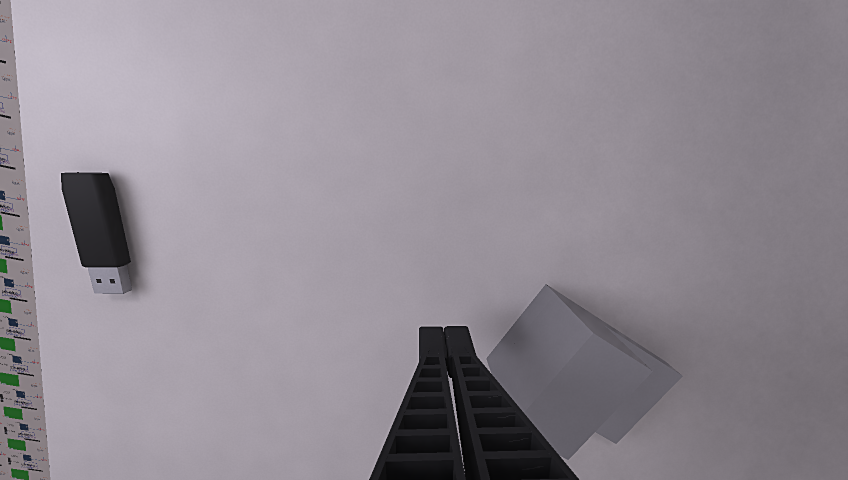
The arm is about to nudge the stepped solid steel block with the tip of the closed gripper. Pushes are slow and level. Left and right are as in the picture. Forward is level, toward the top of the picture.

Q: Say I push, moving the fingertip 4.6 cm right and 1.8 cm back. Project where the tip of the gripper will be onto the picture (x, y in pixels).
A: (559, 374)

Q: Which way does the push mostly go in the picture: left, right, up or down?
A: right

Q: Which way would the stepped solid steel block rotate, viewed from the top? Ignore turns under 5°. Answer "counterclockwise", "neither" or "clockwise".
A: neither

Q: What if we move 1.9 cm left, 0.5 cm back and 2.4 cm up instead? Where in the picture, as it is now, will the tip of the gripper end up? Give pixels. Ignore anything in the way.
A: (389, 393)

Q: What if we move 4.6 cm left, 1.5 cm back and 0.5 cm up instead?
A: (320, 381)

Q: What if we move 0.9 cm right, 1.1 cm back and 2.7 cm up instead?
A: (478, 413)

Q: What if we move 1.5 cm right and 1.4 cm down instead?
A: (475, 317)

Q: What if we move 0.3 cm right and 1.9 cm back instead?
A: (450, 378)

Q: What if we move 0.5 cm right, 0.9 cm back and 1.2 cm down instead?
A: (451, 340)

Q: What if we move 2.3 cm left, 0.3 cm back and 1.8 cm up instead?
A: (378, 376)
